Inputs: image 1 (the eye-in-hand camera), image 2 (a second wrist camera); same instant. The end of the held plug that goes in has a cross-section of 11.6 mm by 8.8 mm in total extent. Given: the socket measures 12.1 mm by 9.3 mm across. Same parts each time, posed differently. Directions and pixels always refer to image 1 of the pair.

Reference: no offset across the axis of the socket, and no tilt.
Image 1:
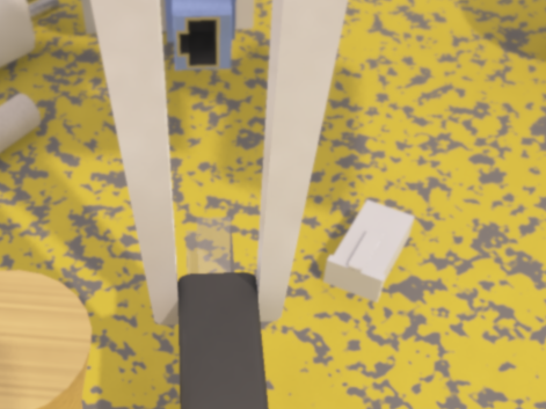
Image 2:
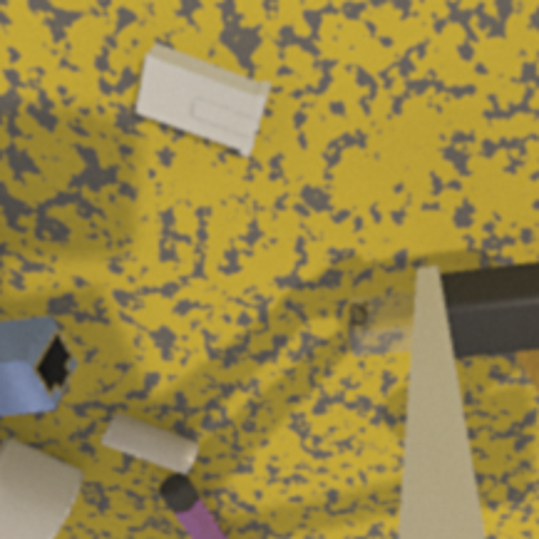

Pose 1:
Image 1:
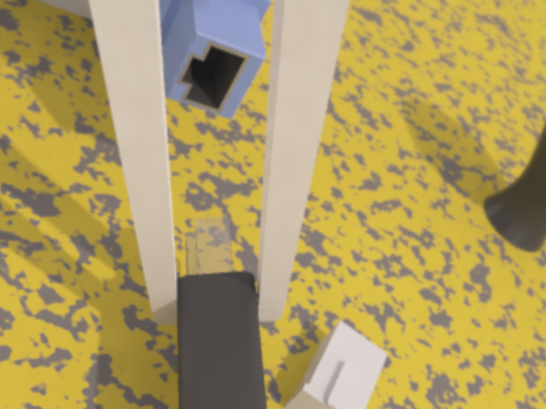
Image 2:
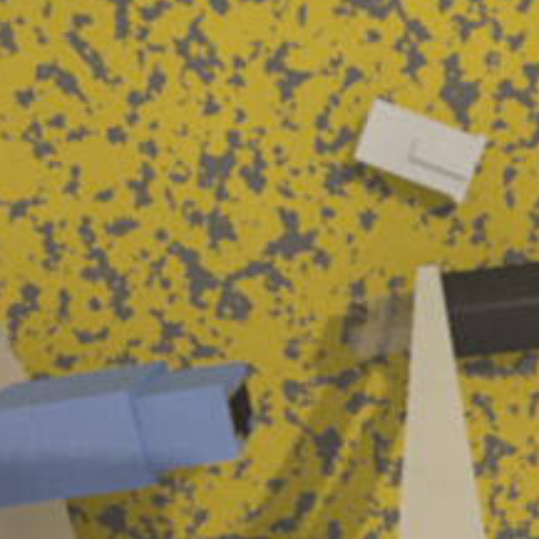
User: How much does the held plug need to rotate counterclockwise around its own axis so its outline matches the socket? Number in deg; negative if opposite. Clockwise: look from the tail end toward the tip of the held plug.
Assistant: -28.0
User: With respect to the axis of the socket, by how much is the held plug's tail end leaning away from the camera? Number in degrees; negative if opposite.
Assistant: -1.3
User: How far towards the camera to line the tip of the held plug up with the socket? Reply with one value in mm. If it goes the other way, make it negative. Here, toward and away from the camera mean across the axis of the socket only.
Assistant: 21.3
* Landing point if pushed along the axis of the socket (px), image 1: (206, 168)

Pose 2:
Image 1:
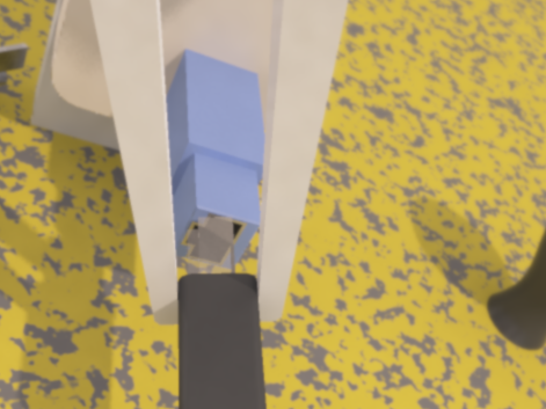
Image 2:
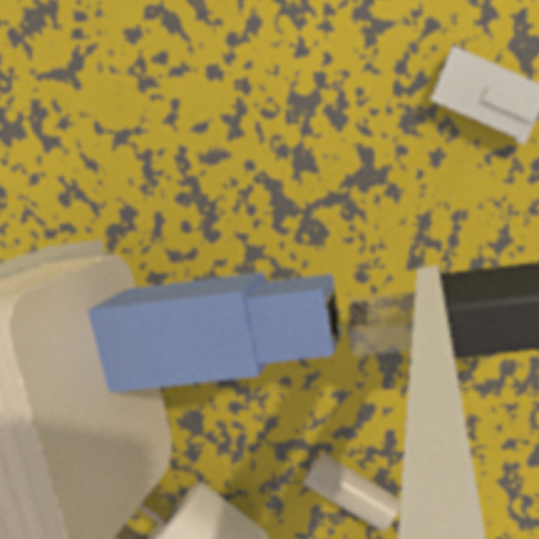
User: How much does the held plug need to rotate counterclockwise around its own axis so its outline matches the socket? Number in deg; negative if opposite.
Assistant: -21.9
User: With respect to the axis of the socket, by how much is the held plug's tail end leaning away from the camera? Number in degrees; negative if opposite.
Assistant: 0.9
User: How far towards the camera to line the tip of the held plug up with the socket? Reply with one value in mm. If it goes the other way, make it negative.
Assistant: -5.3
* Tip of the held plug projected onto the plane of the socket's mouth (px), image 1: (214, 221)

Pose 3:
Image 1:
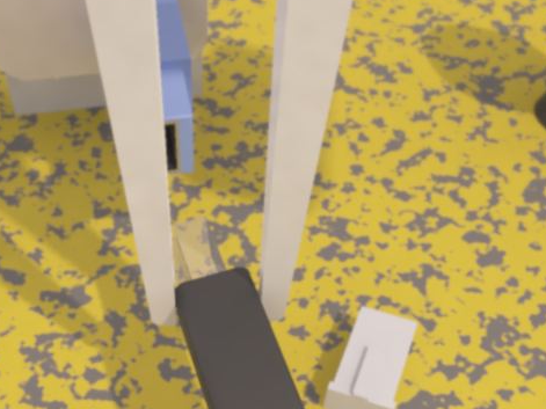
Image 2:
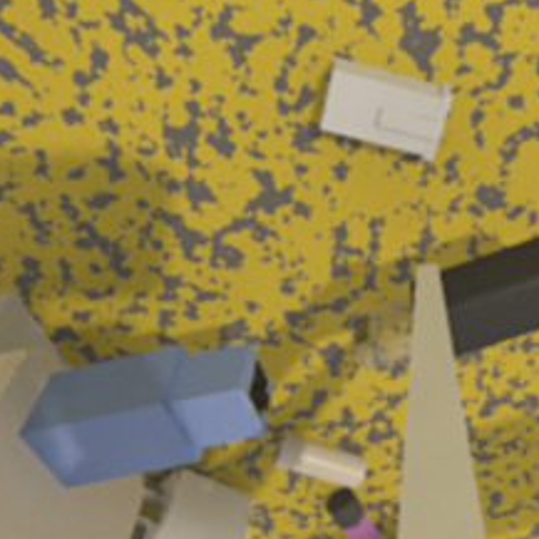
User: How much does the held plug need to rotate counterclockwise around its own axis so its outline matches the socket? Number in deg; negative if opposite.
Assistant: -4.9
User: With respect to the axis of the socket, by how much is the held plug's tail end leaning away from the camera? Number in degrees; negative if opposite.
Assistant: 1.4
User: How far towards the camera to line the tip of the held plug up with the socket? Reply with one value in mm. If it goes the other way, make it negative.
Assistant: 3.7
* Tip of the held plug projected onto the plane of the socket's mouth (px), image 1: (176, 159)

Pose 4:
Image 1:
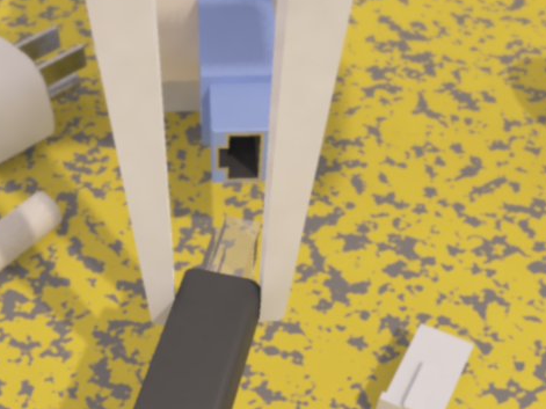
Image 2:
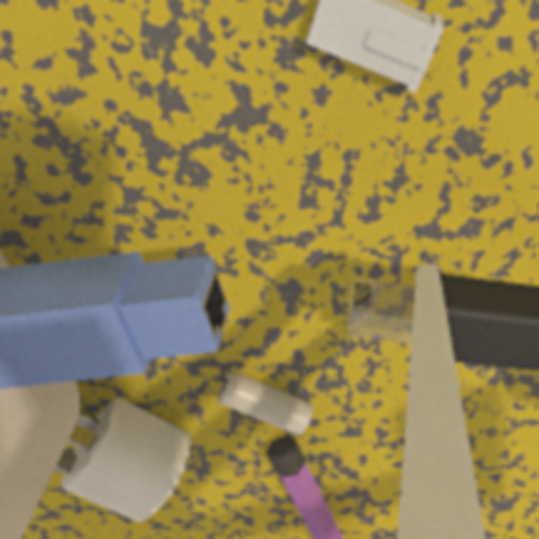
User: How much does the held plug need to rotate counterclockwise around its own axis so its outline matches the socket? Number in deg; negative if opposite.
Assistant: 0.0
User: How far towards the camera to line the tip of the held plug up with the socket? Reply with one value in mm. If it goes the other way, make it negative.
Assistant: -4.2
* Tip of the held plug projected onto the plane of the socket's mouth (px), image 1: (235, 143)

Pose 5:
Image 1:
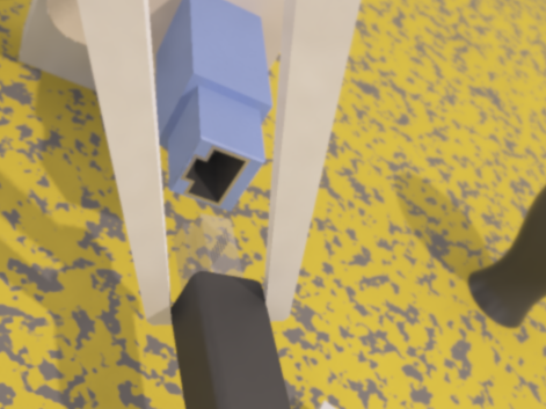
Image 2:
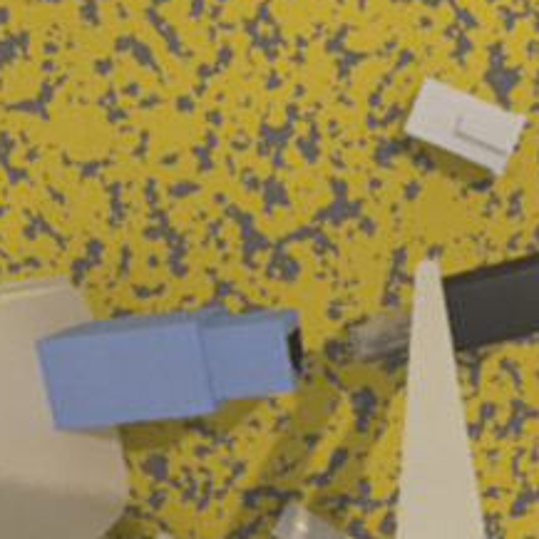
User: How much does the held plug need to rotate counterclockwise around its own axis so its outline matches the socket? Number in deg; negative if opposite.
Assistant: -1.9
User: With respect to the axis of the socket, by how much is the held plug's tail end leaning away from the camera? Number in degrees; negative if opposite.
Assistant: 4.2
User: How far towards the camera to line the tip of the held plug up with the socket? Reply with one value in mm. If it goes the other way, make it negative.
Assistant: 4.4
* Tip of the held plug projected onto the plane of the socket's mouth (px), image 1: (201, 194)
